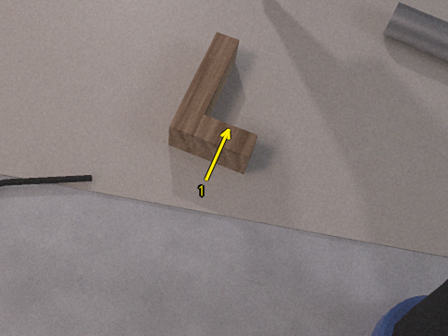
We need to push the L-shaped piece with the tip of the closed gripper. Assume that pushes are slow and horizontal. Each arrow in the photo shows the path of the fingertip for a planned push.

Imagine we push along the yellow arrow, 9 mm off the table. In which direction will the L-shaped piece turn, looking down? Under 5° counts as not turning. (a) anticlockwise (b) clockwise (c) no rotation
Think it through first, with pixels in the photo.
The push goes from (206, 179) to (228, 130).
In the photo, it goes mostly up.
The center of mass is at (210, 107). Projected to the push's height, it's at (209, 111).
The push's line passes right of the center of mass.
Pushing up, right of the center of mass, turns it counterclockwise.
Answer: a
